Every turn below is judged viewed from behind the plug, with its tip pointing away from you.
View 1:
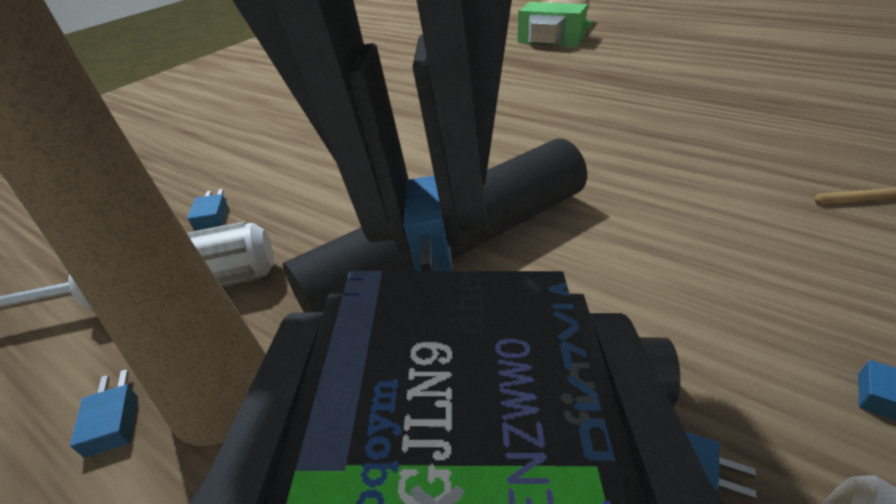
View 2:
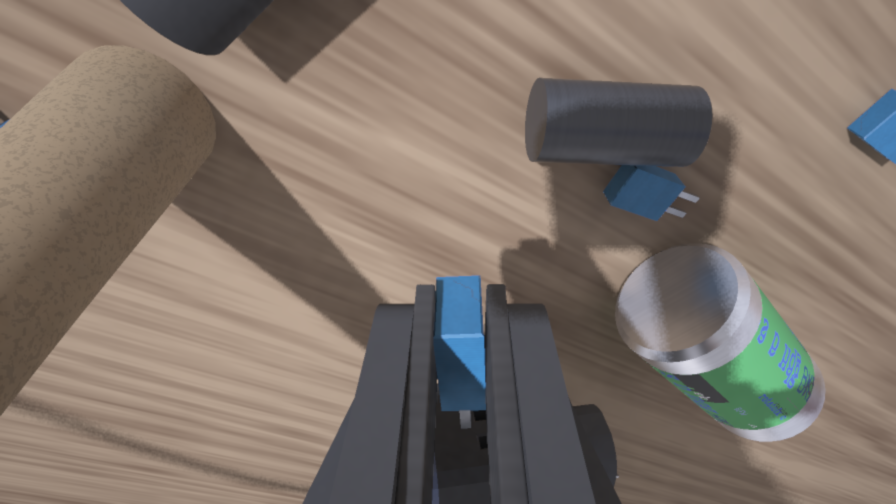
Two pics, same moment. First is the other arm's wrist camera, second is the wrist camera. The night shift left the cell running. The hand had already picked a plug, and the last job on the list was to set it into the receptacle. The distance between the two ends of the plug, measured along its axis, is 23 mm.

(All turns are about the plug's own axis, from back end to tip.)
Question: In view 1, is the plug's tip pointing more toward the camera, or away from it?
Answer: toward
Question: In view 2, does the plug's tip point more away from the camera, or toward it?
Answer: away
